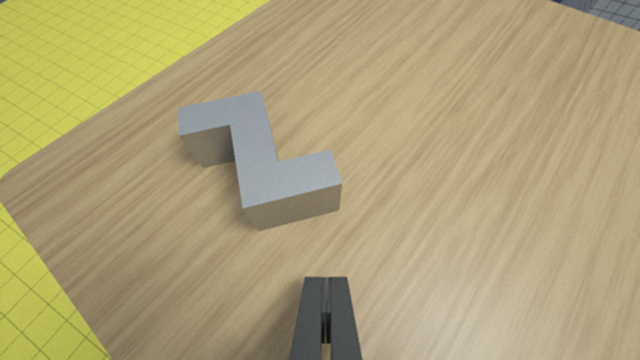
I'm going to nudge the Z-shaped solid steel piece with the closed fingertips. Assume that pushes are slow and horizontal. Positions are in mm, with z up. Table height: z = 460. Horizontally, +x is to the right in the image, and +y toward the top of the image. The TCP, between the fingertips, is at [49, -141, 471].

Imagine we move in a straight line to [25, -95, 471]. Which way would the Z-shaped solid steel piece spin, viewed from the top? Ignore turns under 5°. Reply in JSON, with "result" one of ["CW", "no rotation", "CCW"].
{"result": "no rotation"}
